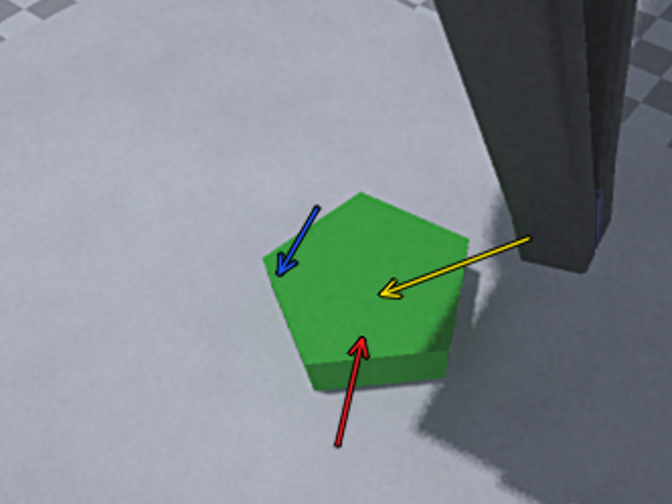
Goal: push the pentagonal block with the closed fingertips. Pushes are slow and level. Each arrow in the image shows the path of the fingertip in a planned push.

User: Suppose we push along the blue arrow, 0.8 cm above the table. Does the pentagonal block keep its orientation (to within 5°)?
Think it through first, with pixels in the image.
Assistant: The push goes from [317, 208] to [279, 272].
In the image, it goes mostly down.
The center of mass is at [370, 292].
The push's line passes left of the center of mass.
Pushing down, left of the center of mass, turns it counterclockwise.
Answer: No
